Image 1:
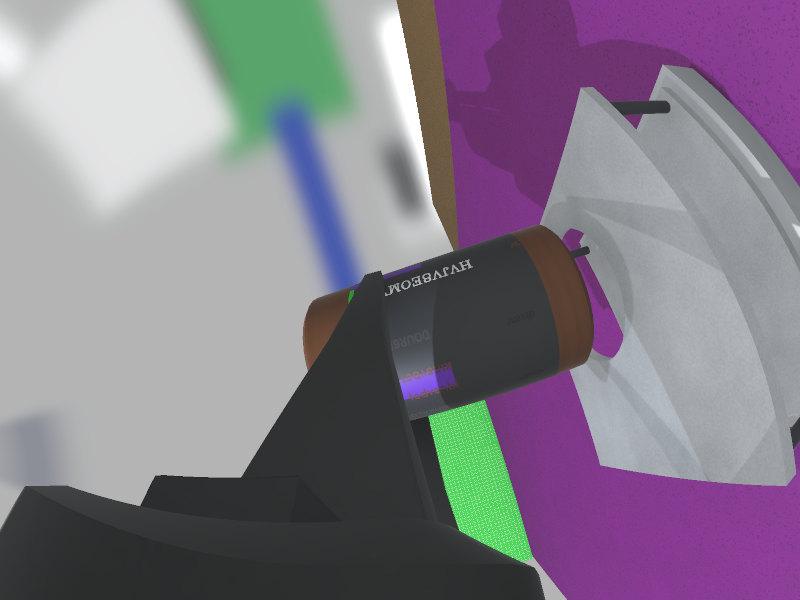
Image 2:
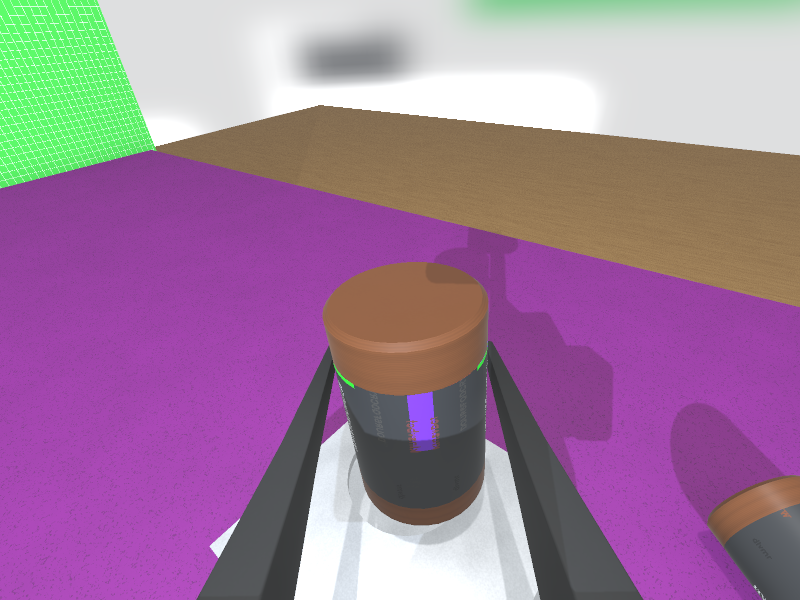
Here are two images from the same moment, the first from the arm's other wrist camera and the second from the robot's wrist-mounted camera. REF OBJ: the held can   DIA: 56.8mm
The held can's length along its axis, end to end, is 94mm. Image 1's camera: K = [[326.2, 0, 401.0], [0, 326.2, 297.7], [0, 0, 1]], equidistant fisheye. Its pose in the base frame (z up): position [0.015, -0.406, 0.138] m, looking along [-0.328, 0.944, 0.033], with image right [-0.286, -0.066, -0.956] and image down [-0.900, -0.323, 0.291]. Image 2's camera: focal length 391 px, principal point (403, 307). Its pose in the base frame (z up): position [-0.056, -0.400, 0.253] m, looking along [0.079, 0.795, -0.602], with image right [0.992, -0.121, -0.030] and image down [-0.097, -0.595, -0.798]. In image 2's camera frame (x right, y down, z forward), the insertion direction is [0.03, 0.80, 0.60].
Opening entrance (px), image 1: (582, 296)
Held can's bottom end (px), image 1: (561, 294)
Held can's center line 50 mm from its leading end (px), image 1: (440, 334)
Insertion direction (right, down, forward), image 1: [0.96, -0.29, -0.03]
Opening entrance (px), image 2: (406, 473)
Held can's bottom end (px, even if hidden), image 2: (422, 467)
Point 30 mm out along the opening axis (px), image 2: (404, 437)
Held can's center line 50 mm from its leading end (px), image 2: (414, 389)
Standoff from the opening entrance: 13.6 mm
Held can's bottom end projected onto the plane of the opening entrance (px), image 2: (422, 482)
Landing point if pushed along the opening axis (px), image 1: (588, 284)
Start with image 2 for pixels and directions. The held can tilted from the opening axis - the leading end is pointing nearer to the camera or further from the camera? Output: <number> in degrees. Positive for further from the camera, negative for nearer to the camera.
-5
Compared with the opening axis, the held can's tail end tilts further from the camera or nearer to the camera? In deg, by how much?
Further, 5 deg
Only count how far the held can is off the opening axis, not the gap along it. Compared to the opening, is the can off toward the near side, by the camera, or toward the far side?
Toward the near side, 4.9 mm.
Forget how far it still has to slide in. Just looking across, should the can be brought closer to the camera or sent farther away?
farther away
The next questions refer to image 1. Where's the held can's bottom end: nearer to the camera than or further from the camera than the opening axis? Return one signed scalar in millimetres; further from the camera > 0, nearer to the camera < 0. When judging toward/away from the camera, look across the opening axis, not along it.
-8.6
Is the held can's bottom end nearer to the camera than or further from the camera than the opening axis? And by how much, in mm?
Nearer, 8.6 mm
